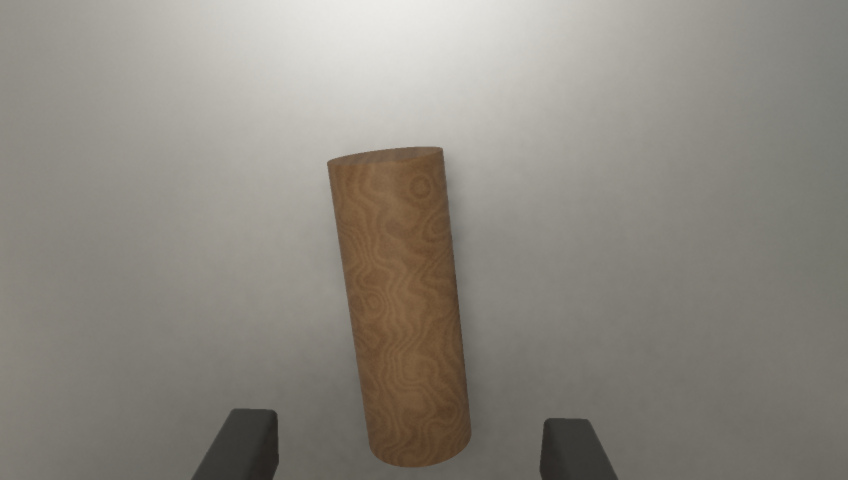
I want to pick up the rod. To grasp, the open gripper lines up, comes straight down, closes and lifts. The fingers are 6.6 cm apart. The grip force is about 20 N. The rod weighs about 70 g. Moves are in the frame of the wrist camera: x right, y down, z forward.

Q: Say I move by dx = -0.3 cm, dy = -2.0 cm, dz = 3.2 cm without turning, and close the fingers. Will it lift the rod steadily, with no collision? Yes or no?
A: No

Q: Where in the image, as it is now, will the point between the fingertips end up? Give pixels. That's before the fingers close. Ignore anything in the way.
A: [403, 340]

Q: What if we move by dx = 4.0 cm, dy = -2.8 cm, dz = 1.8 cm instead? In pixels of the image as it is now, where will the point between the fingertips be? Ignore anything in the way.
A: [551, 321]
